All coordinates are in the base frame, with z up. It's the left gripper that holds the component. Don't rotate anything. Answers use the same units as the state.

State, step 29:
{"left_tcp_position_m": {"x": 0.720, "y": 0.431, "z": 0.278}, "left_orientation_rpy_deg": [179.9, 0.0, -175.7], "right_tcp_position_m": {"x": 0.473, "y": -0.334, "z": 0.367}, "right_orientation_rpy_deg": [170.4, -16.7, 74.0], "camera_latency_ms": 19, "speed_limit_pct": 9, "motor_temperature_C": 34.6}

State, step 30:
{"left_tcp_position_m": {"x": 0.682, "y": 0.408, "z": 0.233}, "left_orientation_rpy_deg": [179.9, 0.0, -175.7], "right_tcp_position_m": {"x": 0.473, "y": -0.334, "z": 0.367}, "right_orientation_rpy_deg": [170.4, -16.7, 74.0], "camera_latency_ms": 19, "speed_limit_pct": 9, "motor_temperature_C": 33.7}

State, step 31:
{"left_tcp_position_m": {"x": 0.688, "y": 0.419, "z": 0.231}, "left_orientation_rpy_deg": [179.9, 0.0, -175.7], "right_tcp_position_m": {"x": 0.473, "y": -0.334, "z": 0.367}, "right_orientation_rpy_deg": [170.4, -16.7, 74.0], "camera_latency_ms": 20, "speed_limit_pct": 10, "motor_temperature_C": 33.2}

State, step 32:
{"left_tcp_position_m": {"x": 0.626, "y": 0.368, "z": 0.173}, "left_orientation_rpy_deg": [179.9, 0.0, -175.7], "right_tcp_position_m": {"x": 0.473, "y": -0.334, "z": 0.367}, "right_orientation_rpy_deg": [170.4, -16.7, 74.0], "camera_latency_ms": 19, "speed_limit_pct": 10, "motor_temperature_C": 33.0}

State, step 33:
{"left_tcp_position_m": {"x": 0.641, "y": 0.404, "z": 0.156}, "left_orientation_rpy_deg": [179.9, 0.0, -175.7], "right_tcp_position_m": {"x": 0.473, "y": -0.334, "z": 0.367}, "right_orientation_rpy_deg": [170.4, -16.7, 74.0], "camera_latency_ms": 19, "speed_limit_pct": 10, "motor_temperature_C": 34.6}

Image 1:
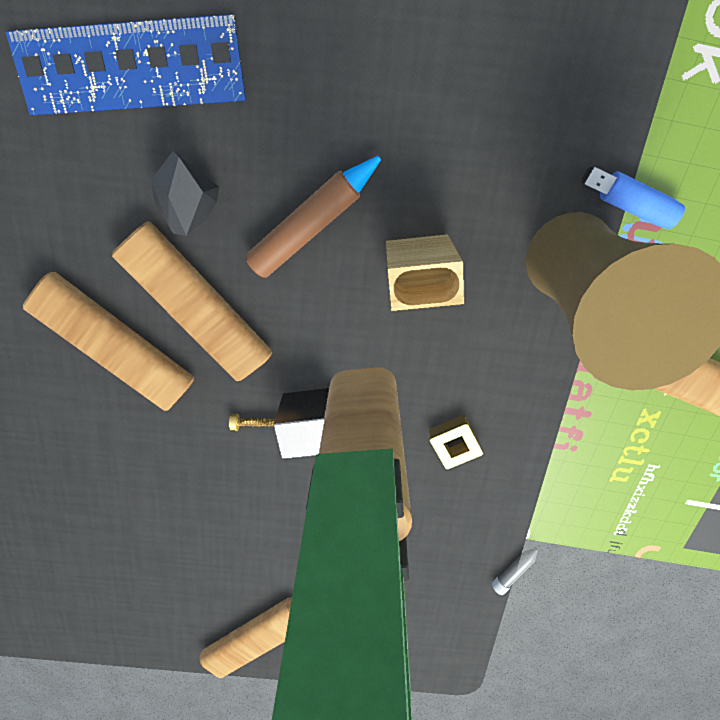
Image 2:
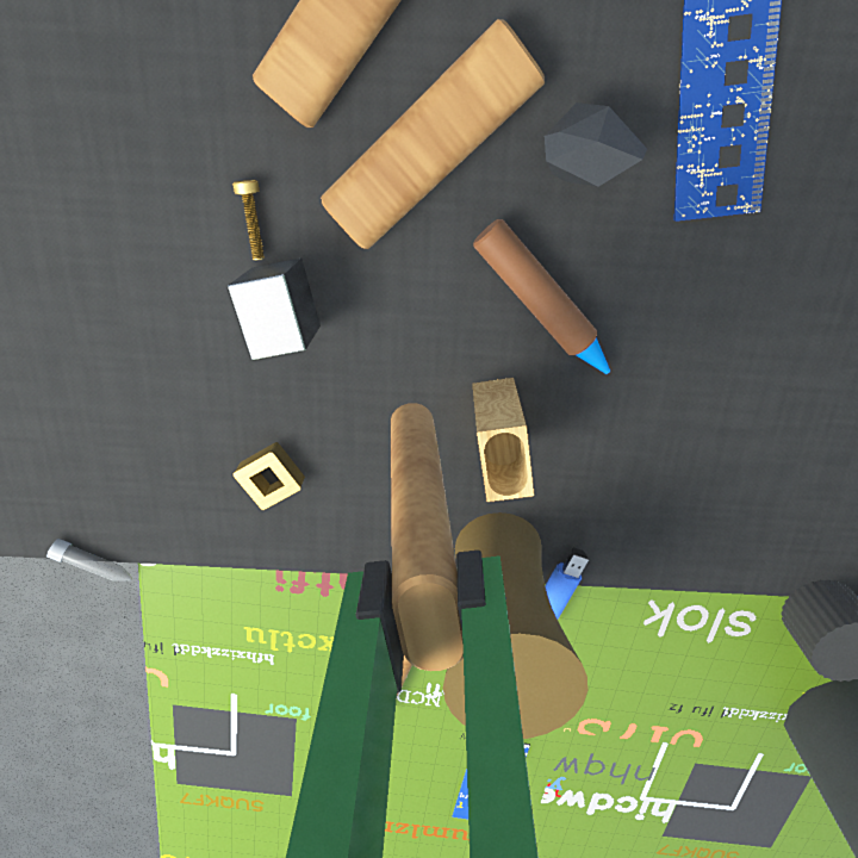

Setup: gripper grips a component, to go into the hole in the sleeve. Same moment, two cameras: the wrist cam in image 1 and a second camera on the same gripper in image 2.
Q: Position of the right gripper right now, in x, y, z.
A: {"x": 0.473, "y": -0.334, "z": 0.367}
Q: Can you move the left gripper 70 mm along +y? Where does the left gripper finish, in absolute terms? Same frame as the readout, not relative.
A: {"x": 0.641, "y": 0.474, "z": 0.156}
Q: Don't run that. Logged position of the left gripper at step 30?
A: {"x": 0.682, "y": 0.408, "z": 0.233}
